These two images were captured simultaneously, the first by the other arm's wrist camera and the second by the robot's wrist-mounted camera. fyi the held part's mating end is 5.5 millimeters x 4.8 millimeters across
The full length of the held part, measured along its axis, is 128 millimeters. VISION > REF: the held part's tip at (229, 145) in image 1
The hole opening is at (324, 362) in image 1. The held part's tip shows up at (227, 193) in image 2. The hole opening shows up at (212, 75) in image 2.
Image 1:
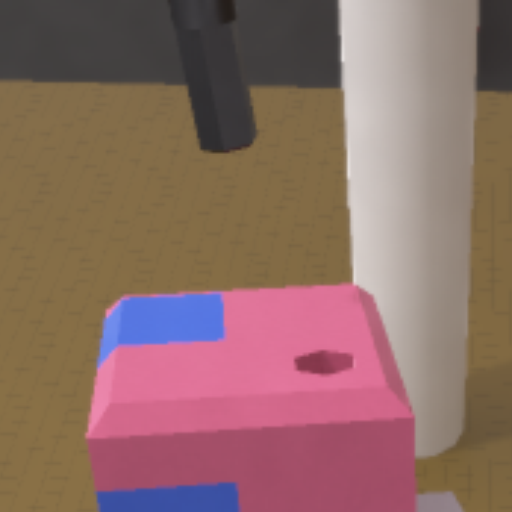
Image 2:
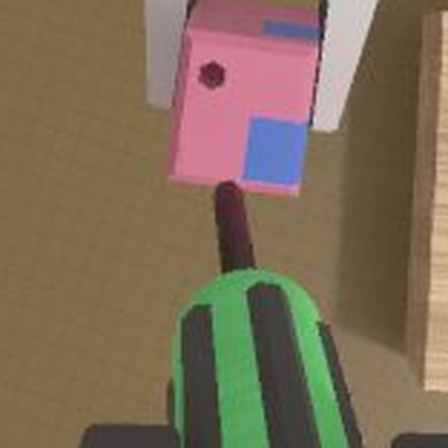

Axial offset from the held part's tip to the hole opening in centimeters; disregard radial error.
1.37 cm
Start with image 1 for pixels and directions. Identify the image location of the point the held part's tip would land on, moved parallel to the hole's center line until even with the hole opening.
(243, 297)
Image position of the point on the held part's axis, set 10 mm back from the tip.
(205, 21)
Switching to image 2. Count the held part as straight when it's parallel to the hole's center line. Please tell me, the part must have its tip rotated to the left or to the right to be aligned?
To the right.
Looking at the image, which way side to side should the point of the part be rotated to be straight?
Right
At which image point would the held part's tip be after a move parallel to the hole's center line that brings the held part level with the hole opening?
(232, 169)
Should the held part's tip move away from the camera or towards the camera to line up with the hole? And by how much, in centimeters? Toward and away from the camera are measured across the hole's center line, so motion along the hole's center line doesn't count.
1.70 cm towards
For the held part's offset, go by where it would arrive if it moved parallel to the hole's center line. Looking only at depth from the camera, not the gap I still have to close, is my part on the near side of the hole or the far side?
It's on the far side.
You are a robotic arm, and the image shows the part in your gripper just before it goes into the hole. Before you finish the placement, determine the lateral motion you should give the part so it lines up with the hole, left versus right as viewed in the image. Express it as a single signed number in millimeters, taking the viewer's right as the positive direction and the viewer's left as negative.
-7.9 mm
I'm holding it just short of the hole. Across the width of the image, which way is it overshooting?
To the right.
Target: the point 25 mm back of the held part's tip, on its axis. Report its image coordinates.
(235, 244)
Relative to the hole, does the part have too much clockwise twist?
Yes.
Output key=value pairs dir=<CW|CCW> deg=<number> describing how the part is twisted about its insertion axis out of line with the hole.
dir=CW deg=11
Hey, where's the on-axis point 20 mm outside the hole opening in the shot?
(203, 103)
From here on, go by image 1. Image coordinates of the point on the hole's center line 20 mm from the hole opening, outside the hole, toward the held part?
(311, 109)
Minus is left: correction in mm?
6.9 mm
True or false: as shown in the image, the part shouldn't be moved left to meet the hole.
True
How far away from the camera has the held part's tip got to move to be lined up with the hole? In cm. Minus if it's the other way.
-1.75
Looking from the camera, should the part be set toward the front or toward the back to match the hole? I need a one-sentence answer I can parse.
It should be set toward the front.
